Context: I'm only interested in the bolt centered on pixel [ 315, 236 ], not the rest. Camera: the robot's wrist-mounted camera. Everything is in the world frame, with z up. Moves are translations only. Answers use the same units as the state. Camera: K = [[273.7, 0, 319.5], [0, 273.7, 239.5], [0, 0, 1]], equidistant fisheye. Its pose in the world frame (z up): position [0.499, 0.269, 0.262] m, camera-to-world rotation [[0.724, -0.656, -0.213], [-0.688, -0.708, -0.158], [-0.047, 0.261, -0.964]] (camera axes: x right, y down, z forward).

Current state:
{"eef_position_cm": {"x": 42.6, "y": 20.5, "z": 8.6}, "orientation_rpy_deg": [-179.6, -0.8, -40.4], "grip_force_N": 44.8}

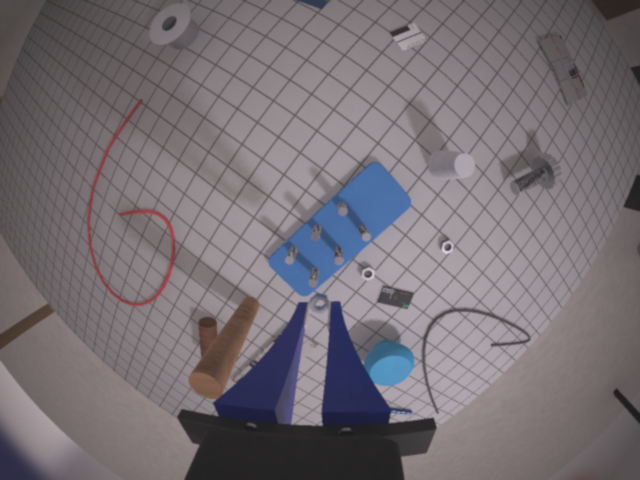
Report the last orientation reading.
[-179.6, -0.8, -40.4]
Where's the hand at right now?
{"x": 42.6, "y": 20.5, "z": 8.6}
